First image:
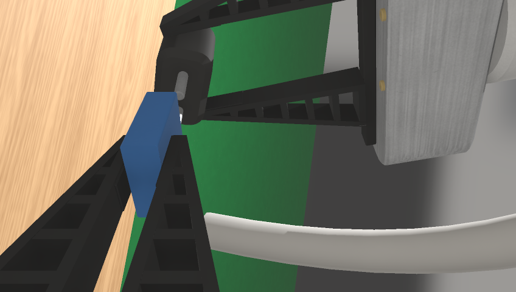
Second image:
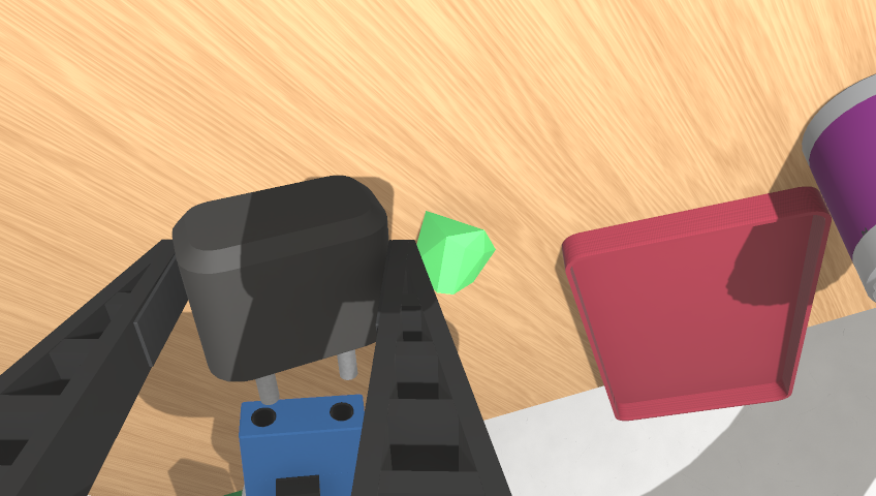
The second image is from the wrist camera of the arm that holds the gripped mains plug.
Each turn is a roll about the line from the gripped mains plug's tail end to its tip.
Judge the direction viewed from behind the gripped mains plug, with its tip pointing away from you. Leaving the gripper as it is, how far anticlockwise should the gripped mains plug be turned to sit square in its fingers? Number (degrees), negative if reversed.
-25.0
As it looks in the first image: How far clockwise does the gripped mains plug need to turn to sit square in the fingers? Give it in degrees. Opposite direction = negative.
-25.0
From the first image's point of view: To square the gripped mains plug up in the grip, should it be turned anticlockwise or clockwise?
Anticlockwise
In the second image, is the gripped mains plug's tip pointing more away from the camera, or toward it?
Away
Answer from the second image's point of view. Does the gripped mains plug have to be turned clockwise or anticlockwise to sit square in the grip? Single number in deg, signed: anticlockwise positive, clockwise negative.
-25.0
